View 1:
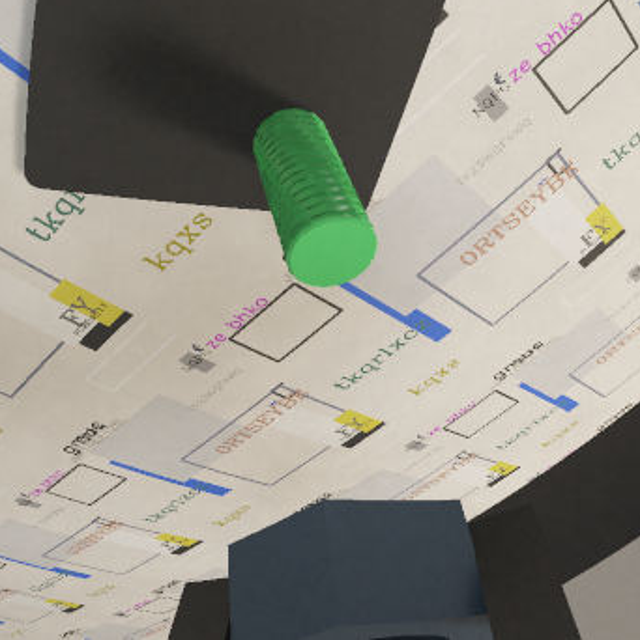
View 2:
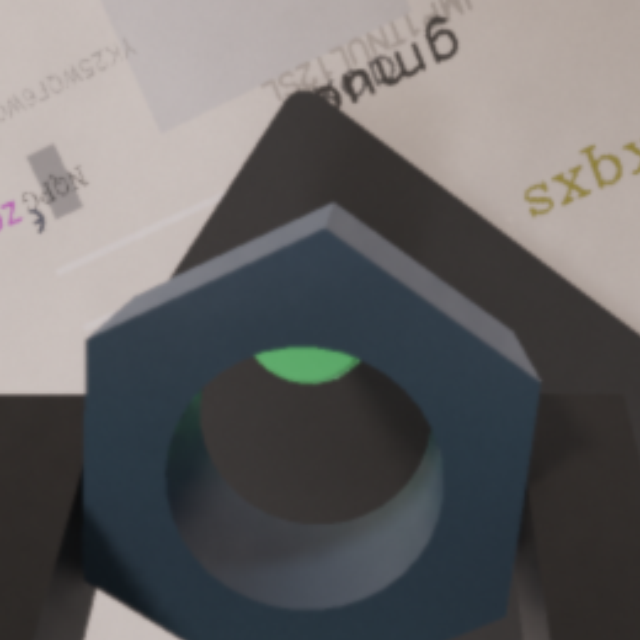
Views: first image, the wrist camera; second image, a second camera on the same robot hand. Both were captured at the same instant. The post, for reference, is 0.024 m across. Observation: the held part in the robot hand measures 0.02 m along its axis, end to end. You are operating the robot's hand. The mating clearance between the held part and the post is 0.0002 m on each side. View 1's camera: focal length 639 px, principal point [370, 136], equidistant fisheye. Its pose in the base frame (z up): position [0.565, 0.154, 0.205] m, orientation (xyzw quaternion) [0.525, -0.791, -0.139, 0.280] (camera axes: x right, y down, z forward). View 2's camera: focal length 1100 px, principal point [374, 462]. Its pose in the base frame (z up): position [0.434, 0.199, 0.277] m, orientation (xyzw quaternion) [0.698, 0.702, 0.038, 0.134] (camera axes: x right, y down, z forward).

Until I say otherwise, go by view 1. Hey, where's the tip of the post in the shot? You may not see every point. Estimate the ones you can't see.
[333, 255]

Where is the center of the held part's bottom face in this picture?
[356, 548]

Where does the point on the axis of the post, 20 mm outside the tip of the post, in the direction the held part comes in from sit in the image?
[356, 313]

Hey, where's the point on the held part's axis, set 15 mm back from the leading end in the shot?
[369, 626]

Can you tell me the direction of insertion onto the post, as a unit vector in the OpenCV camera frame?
[-0.30, -0.51, 0.80]

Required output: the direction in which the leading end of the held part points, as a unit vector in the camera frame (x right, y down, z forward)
[-0.15, -0.50, 0.86]

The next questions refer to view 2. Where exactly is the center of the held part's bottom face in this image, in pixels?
[316, 417]

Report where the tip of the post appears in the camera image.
[305, 316]

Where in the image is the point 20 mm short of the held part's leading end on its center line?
[304, 482]

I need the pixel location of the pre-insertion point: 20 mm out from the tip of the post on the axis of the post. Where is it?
[279, 331]

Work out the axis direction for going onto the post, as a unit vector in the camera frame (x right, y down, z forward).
[0.14, -0.24, 0.96]

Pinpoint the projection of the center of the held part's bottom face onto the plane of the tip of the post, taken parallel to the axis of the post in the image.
[396, 331]

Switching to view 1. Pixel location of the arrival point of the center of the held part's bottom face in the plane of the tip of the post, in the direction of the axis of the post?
[272, 274]

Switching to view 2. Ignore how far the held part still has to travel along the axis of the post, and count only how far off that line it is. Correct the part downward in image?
No

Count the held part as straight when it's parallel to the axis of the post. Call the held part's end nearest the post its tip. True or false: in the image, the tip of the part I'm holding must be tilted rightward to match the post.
True

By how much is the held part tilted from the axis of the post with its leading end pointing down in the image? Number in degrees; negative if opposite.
-5

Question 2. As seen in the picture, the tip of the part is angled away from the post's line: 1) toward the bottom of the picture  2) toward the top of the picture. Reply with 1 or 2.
2

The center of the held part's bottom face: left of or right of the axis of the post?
Right

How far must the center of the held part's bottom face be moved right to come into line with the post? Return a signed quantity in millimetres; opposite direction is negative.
-15.5
